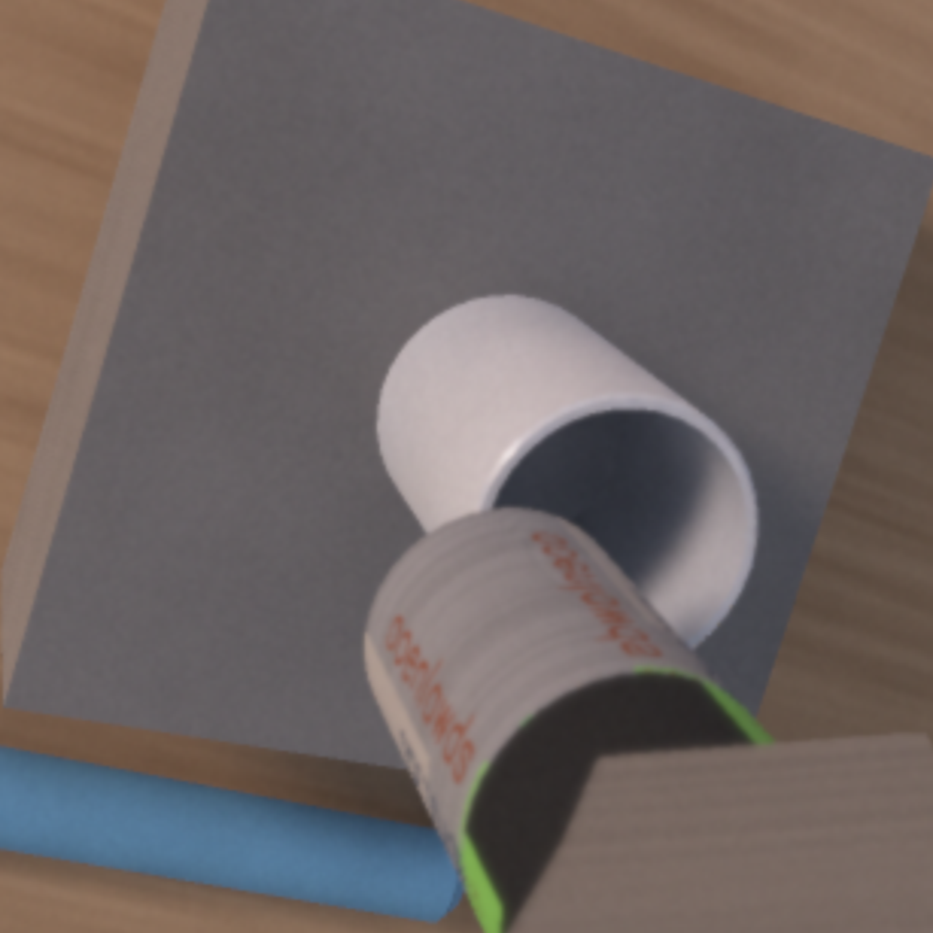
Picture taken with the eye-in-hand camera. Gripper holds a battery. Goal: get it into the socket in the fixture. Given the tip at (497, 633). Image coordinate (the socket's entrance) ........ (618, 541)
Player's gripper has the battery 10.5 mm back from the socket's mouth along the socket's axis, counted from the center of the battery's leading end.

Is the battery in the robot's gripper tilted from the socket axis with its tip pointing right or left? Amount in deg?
0°

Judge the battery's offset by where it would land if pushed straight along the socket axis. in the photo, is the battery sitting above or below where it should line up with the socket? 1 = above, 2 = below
2

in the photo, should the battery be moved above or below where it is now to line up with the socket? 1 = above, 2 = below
1

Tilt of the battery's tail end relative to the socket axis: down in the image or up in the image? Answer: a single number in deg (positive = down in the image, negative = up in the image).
0
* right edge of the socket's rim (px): (747, 524)
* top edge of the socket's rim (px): (615, 408)
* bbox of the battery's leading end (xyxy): [364, 506, 623, 757]
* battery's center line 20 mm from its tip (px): (565, 736)
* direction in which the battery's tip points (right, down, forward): [-0.37, -0.22, 0.91]
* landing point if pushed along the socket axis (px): (467, 588)
